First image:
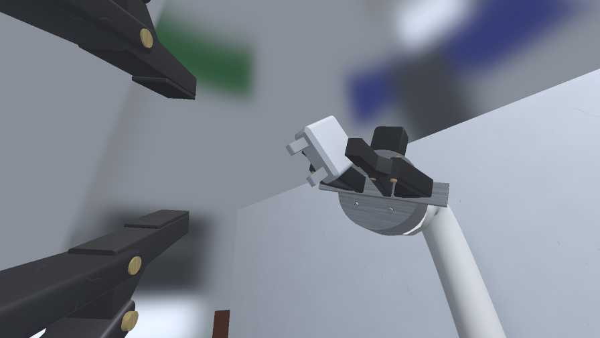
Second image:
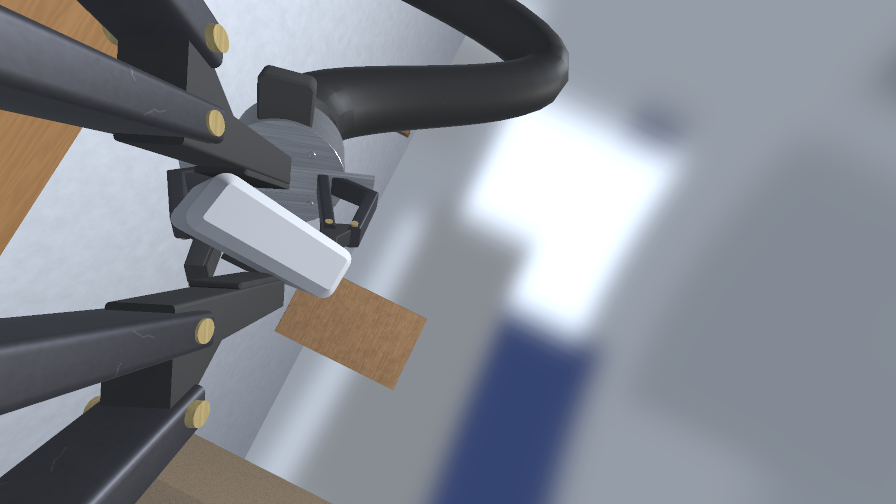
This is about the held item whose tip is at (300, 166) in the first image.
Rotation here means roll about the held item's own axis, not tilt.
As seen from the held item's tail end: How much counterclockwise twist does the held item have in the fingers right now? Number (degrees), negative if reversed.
-30
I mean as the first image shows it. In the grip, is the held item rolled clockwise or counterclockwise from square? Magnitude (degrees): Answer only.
30° counterclockwise
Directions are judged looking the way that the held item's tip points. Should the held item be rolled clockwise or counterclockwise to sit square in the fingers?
counterclockwise
